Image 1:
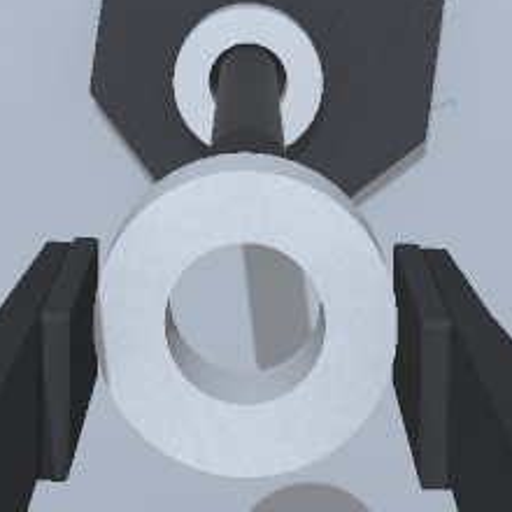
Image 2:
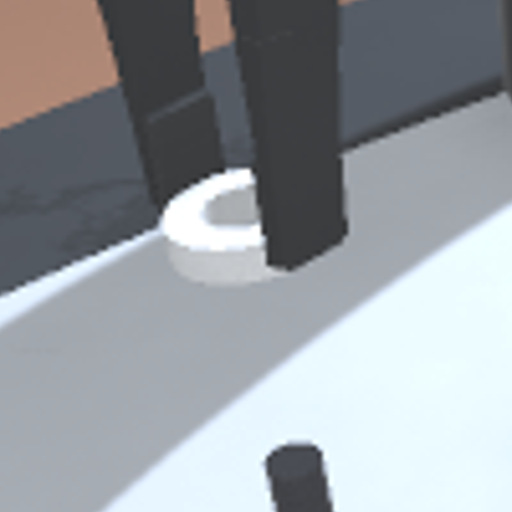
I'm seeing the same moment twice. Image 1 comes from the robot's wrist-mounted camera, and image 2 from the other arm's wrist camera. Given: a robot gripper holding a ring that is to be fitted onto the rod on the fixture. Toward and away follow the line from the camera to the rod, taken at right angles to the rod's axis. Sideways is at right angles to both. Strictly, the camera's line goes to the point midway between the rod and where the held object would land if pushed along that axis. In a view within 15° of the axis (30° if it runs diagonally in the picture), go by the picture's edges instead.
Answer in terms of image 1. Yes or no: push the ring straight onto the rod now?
Yes. It's lined up and straight, so slide it straight on.
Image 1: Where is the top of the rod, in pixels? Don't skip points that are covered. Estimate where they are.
(247,167)
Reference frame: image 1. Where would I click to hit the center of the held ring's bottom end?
(245,295)
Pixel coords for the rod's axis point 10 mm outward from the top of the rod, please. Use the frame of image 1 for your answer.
(246,190)
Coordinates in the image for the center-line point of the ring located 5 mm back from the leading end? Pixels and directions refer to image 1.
(245,317)
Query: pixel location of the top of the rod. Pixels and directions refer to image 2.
(293,460)
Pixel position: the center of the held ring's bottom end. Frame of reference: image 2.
(251,241)
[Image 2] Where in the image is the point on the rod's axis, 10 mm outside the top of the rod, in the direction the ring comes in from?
(283,413)
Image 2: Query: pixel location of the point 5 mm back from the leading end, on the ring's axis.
(246,213)
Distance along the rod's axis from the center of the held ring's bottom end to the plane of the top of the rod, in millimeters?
43 mm
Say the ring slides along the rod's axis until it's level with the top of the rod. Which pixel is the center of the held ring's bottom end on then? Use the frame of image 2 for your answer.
(293,459)
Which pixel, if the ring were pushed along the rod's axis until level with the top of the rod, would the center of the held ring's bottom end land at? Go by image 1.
(246,167)
